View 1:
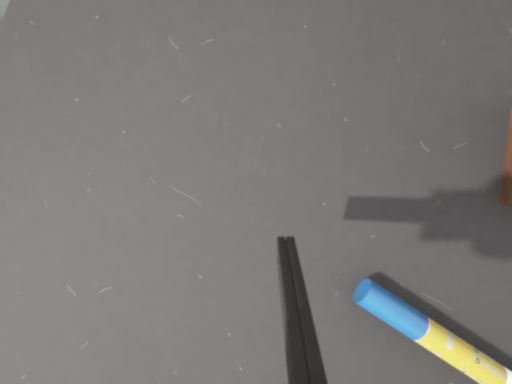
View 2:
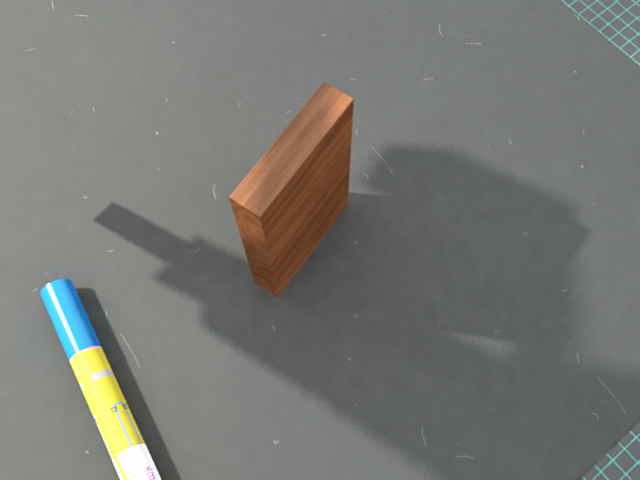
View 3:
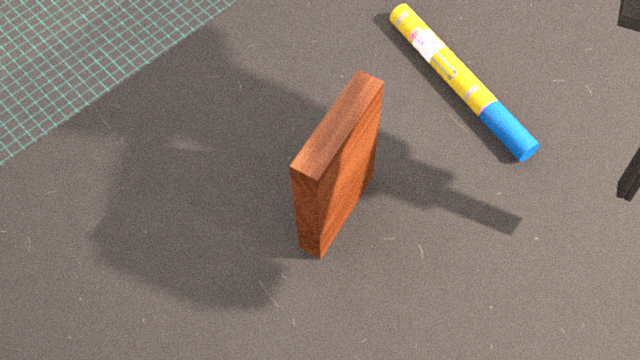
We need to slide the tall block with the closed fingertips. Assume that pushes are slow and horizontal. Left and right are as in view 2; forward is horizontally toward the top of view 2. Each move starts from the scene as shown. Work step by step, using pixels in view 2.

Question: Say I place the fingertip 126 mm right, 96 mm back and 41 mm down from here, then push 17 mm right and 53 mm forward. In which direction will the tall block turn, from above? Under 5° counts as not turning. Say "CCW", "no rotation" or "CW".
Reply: Center of mass: (298, 201)
Path: (243, 370) to (281, 267)
Looking along the push, its line passes 4 mm left of the center of mass.
That leaves almost no lever to turn it.
Answer: no rotation

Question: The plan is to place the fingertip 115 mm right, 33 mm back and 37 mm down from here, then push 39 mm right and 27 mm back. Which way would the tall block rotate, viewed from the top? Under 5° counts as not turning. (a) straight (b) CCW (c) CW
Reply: Center of mass: (298, 201)
Path: (227, 245) to (302, 295)
Looking along the push, its line passes 28 mm right of the center of mass.
Pushing on the right turns it counterclockwise.
Answer: b

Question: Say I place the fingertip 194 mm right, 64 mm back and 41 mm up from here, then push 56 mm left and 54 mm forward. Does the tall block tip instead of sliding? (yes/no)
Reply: Center of mass: (298, 201)
Path: (397, 245) to (259, 127)
The push is 93 mm up, and the edge of the base is 8 mm past the center of mass.
Tipping takes table friction over about 0.1, and most tables have more.
Answer: yes

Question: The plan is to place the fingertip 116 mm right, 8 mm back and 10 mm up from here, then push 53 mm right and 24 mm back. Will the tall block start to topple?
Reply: Center of mass: (298, 201)
Path: (218, 158) to (332, 205)
The push is 62 mm up, and the edge of the base is 8 mm past the center of mass.
Tipping takes table friction over about 0.1, and most tables have more.
Answer: Yes.

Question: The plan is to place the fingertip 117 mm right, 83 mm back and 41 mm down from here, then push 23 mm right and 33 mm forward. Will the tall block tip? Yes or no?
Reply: Center of mass: (298, 201)
Path: (226, 343) to (274, 279)
The push is 11 mm up, and the edge of the base is 33 mm past the center of mass.
Tipping takes table friction over about 3.0, and most tables have less.
Answer: No
